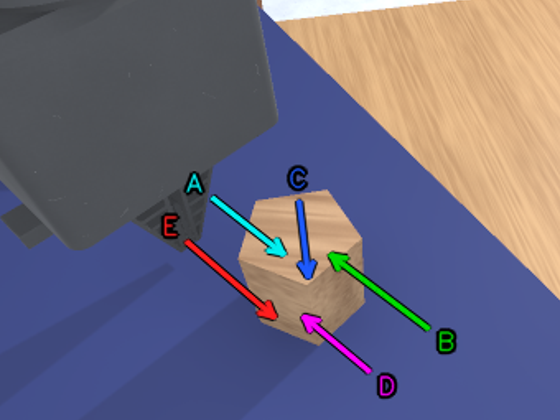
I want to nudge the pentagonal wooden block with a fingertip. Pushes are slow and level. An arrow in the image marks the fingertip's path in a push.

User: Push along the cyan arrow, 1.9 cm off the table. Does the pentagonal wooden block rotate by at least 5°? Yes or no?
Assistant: No
